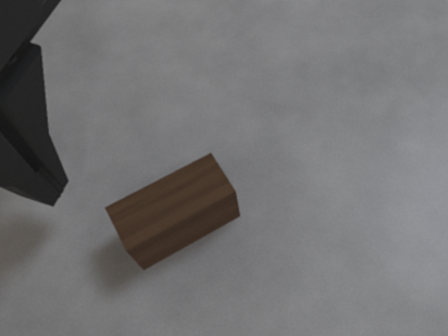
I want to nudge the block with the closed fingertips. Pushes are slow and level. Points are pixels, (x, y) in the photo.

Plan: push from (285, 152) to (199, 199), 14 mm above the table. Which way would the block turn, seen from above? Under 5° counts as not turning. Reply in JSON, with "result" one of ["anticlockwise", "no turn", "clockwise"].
{"result": "no turn"}
